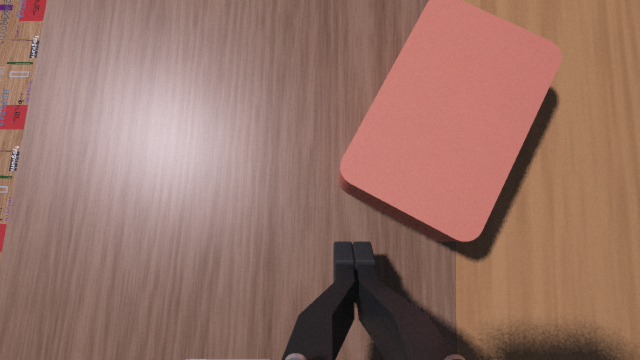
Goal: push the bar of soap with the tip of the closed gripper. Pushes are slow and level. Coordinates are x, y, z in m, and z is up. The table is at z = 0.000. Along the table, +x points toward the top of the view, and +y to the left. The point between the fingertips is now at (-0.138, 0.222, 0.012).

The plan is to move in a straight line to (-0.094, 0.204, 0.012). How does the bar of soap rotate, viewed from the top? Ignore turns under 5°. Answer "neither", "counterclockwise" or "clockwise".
clockwise

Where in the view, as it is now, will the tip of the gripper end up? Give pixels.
(390, 159)

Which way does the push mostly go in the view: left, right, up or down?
up

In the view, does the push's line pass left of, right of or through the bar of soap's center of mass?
Left of it

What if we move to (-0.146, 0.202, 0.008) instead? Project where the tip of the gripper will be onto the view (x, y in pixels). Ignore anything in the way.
(398, 280)

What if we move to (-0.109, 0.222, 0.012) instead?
(350, 193)
